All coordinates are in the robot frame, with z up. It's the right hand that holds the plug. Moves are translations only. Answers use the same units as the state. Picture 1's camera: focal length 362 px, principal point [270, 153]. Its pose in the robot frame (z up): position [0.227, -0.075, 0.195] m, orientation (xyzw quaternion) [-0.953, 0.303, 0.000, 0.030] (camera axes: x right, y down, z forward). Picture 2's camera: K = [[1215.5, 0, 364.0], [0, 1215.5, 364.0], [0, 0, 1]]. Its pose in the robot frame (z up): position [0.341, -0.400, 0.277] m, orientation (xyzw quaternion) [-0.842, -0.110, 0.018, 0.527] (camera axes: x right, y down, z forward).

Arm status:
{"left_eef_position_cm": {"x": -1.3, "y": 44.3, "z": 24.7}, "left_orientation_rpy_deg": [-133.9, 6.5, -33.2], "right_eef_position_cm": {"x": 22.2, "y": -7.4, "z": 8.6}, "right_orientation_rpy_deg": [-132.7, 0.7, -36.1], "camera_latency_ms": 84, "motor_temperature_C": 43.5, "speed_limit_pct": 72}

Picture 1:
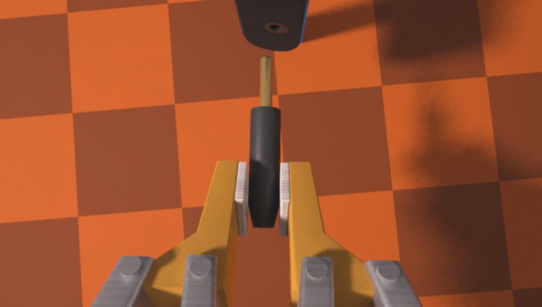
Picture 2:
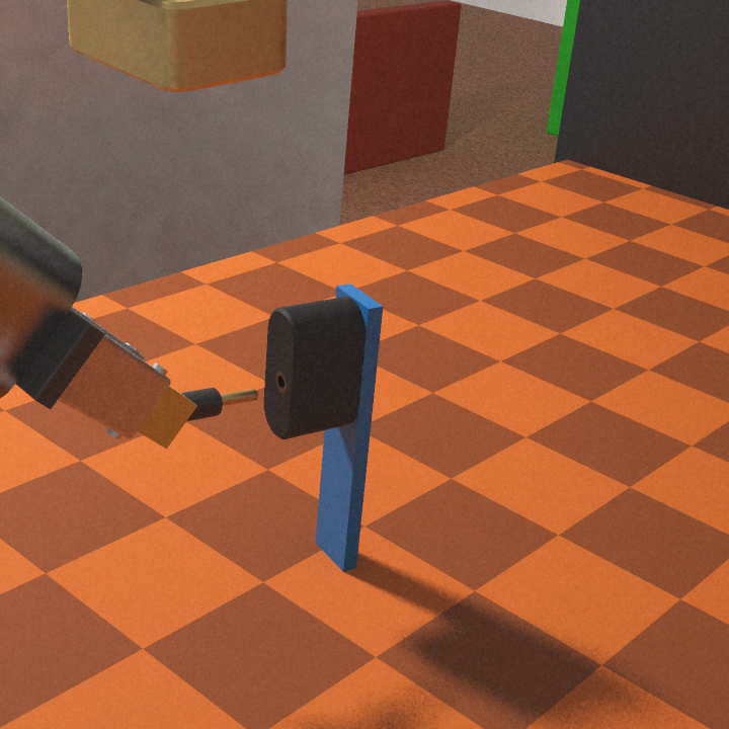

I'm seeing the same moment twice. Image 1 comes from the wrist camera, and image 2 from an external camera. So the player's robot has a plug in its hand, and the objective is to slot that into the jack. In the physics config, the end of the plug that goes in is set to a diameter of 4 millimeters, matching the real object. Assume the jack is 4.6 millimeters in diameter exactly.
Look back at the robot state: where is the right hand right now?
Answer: {"x": 22.2, "y": -7.4, "z": 8.6}
